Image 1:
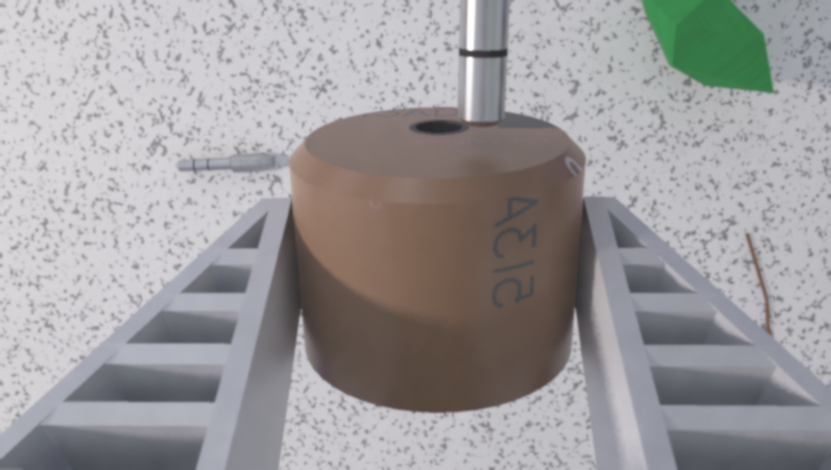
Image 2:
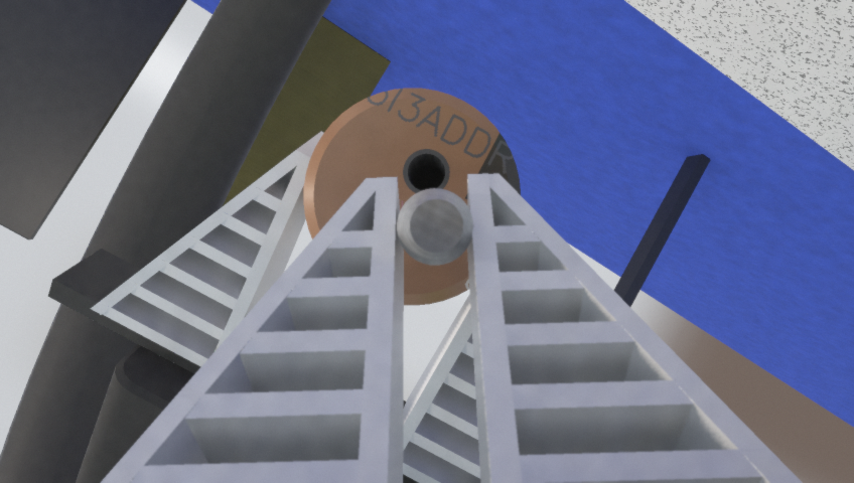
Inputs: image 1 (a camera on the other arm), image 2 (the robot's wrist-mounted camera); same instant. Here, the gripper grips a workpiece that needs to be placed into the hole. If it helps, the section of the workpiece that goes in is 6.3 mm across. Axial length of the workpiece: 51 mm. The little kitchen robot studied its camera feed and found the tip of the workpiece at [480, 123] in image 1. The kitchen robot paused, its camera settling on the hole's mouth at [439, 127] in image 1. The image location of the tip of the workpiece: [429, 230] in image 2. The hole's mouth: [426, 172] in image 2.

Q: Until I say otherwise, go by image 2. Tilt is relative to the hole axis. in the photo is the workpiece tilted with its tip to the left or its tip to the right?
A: left

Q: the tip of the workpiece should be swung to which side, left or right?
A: right

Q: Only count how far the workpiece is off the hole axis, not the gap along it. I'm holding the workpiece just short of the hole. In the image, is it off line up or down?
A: down

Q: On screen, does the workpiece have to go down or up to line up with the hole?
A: Up

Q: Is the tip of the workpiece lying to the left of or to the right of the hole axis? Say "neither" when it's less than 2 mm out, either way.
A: neither

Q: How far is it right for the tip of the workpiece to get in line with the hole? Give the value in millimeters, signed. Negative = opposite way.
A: -0.6

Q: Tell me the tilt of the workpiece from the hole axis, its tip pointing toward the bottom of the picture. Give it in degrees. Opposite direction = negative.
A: 1
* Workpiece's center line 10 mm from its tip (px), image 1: [483, 47]
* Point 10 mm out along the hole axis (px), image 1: [438, 58]
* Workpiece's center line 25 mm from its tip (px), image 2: [432, 228]
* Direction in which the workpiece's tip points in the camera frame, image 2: [-0.01, -0.01, 1.00]
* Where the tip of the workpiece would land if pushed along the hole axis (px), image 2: [429, 230]
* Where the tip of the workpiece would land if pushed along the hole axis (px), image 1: [480, 144]

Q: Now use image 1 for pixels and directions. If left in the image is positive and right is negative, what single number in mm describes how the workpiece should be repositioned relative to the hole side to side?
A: +5.8 mm

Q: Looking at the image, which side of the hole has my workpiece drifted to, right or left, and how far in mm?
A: Right, 5.8 mm
